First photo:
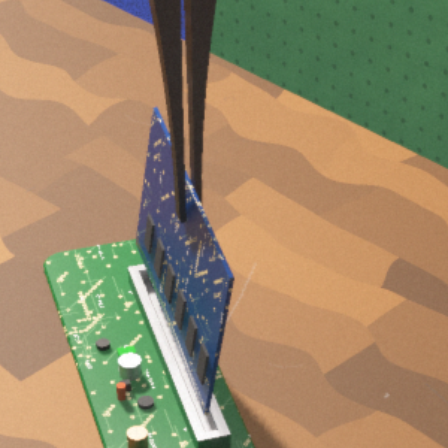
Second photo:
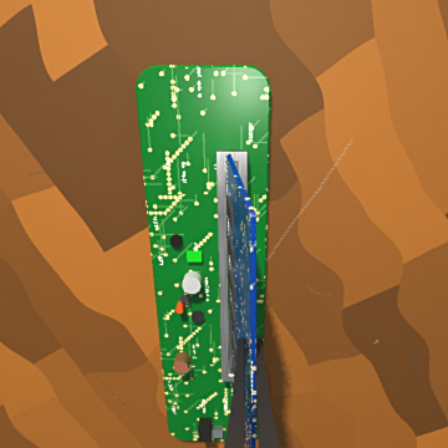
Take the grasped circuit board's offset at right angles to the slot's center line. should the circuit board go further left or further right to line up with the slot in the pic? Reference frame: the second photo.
further right
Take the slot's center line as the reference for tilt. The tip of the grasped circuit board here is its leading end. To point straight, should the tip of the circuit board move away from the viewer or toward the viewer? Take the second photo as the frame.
away
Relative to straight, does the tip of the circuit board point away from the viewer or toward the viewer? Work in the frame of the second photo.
toward
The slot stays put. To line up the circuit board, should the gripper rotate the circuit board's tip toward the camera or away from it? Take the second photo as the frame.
Rotate the tip 5° away from the camera.
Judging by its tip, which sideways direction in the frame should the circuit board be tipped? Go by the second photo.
Right
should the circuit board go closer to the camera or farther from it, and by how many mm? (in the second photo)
farther from the camera, 6.1 mm
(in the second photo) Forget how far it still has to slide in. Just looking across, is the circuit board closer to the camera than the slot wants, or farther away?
closer
